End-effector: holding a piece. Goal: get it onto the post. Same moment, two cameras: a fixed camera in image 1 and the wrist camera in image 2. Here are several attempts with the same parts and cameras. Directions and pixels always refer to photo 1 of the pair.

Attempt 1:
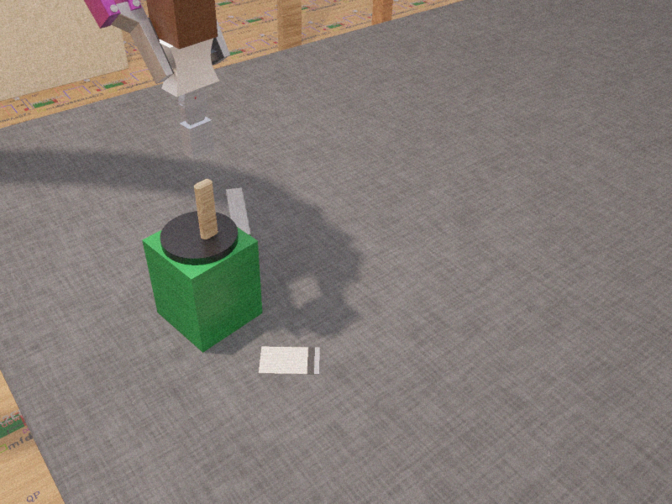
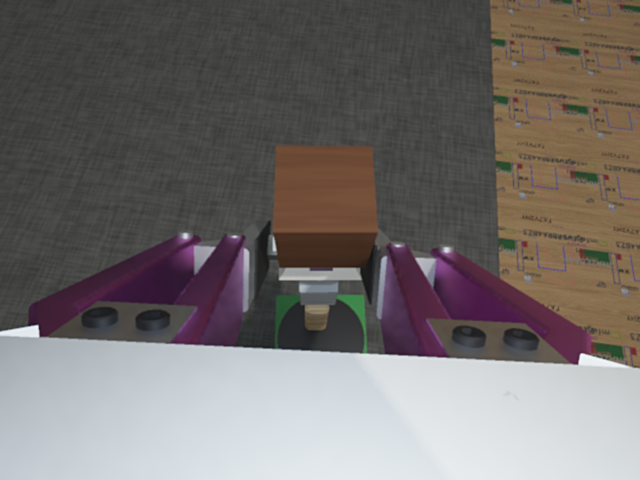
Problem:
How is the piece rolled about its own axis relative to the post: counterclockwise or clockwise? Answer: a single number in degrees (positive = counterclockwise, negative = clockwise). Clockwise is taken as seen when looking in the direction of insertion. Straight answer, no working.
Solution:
0
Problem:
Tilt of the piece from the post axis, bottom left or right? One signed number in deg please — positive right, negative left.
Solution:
0
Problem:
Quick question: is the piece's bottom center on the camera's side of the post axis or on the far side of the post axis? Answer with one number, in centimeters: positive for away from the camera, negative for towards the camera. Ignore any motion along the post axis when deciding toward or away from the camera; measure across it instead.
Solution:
0.00
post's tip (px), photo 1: [202, 182]
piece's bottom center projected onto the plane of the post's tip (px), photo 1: [203, 182]
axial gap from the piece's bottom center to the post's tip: 2.67 cm

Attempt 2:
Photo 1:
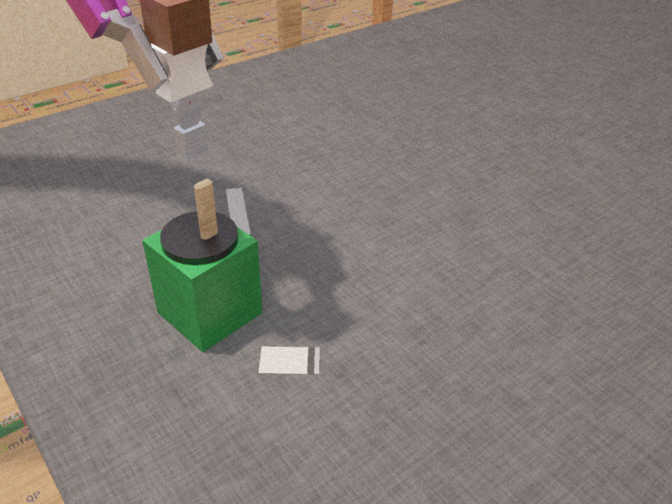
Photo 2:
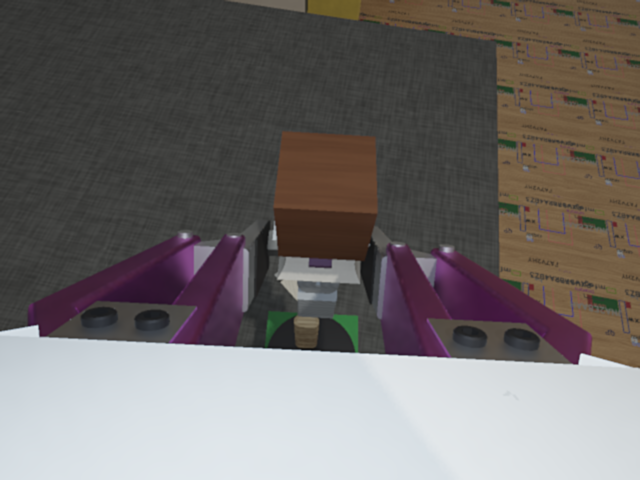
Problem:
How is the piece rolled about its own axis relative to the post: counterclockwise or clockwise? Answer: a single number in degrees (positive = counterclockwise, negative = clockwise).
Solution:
0
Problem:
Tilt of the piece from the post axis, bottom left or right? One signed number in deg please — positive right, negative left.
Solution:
-1
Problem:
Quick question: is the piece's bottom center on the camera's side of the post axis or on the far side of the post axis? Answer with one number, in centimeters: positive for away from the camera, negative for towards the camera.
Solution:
-0.22
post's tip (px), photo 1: [202, 182]
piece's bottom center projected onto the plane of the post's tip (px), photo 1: [196, 184]
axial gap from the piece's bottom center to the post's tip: 2.53 cm

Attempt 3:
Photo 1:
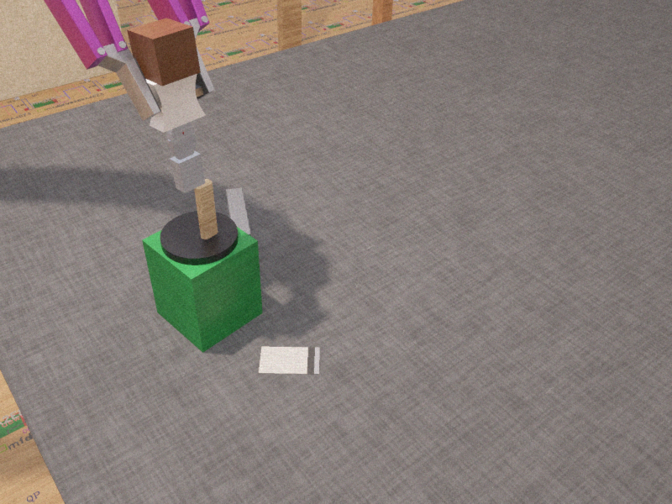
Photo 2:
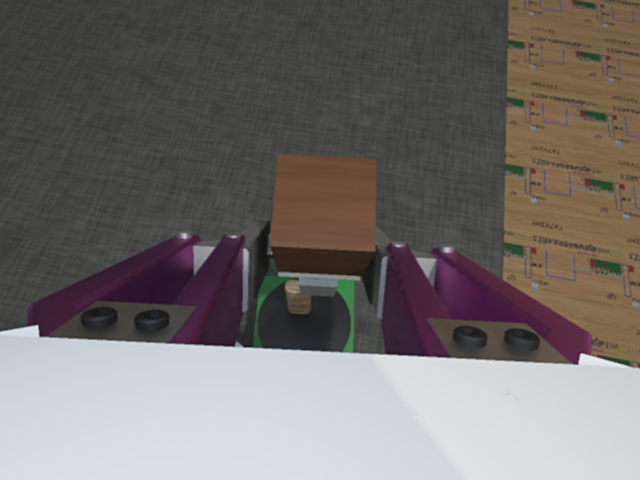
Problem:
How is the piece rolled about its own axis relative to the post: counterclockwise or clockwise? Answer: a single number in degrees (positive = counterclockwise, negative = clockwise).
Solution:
0
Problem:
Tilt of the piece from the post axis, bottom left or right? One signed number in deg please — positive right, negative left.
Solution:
3
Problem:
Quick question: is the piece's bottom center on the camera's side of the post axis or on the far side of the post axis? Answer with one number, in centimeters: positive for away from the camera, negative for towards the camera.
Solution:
-0.60
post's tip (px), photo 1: [202, 182]
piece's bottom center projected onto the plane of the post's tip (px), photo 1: [191, 188]
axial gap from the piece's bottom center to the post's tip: 0.20 cm
